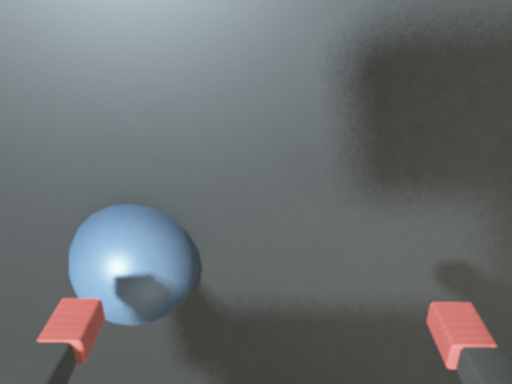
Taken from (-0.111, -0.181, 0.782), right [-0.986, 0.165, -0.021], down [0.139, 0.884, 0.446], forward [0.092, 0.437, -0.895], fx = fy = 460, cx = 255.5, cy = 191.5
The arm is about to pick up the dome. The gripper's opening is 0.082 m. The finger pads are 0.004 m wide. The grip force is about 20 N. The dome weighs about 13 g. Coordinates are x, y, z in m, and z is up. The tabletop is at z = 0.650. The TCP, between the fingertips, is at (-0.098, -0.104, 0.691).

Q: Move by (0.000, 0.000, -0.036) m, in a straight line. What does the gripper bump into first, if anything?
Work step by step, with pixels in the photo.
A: Path of the gripper's tip: (264, 310) to (265, 235)
Height above the table: 0.041 m to 0.006 m
After 0.022 m, a finger hits the dome at (116, 267).
Answer: The dome
